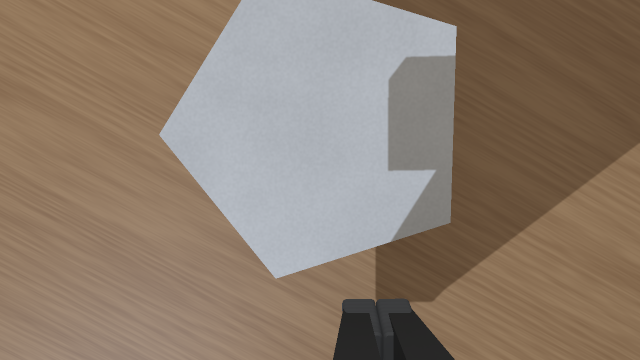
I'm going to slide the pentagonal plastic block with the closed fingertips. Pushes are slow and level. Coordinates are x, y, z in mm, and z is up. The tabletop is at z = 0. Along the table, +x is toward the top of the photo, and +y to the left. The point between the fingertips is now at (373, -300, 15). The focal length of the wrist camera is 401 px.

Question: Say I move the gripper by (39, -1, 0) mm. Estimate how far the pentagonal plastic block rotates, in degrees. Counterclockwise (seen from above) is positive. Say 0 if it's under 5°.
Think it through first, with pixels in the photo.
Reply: The push goes from (375, 334) to (384, 191).
In the photo, it goes mostly up.
The center of mass is at (321, 128).
The push's line passes right of the center of mass.
Pushing up, right of the center of mass, turns it counterclockwise.
Answer: 12
